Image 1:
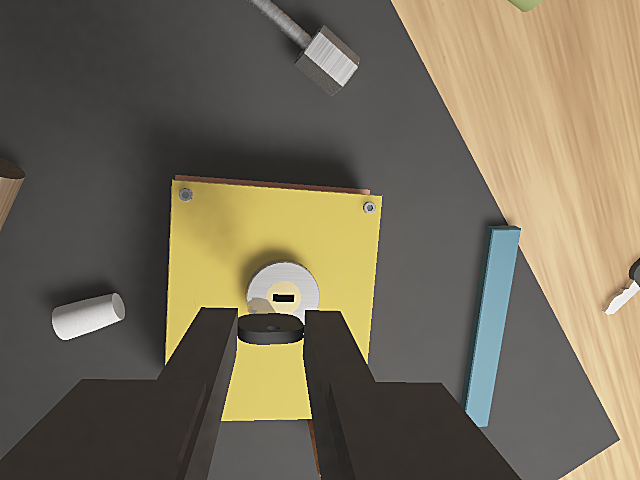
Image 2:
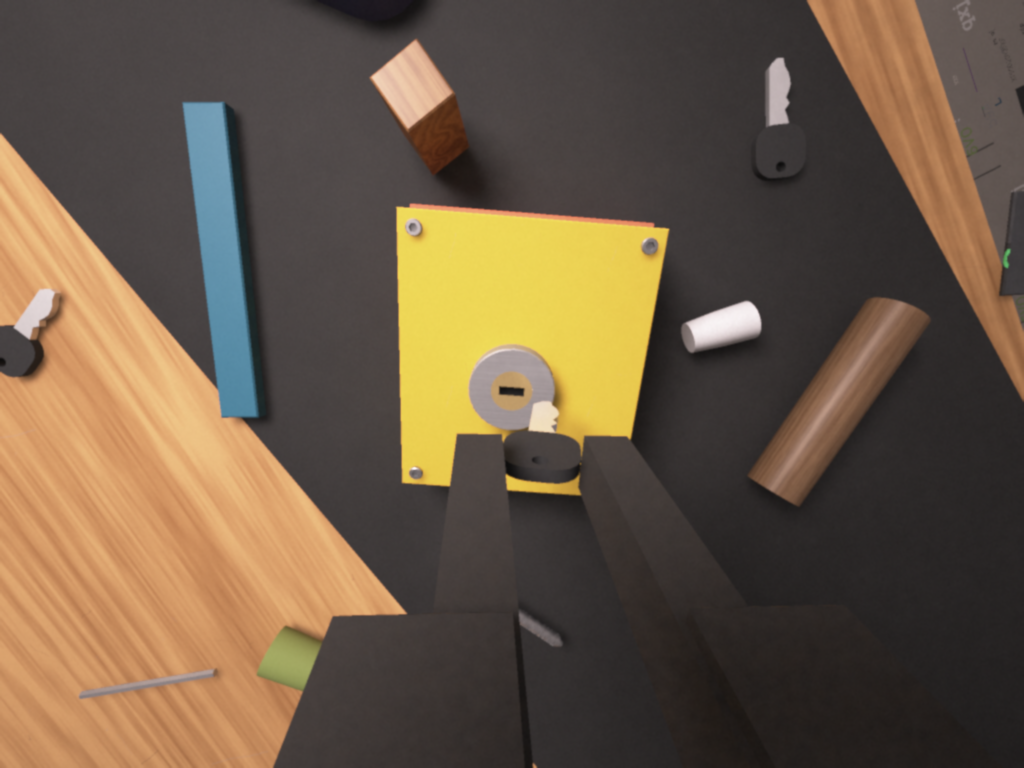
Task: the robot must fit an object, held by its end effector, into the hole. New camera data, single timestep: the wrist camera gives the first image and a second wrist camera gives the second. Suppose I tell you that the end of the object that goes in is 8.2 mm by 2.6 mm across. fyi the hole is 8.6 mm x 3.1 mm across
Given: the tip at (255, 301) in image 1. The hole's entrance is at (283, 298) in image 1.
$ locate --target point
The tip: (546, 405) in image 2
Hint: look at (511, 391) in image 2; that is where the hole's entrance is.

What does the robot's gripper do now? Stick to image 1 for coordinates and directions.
Tilt the object's back end 5 deg left, pivoting on its tip. Shift the object 11.5 mm right and 1.6 mm toward the bottom of the picture. Then push it straight in.
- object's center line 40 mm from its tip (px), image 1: (273, 334)
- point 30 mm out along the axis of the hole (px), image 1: (292, 320)
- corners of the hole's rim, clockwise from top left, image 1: (273, 294), (294, 294), (293, 302), (272, 301)
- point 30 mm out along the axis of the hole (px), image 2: (508, 428)
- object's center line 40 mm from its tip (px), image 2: (539, 468)
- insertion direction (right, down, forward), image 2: [0.01, -0.35, 0.94]
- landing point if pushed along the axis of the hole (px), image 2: (545, 395)
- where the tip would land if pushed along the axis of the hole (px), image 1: (254, 295)
